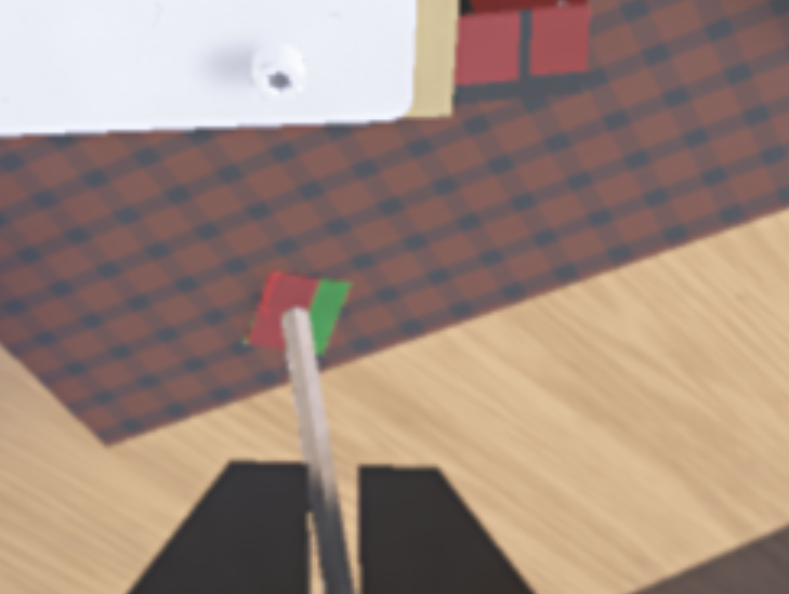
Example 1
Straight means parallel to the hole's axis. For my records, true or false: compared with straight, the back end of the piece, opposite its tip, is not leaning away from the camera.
False
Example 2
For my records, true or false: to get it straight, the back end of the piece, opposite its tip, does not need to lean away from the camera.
True
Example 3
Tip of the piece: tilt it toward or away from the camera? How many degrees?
Away, 5°
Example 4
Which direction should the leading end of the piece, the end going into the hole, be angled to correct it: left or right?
right
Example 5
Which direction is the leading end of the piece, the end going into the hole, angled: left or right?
left
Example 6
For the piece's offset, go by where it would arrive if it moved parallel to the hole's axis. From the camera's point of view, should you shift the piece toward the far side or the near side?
The near side
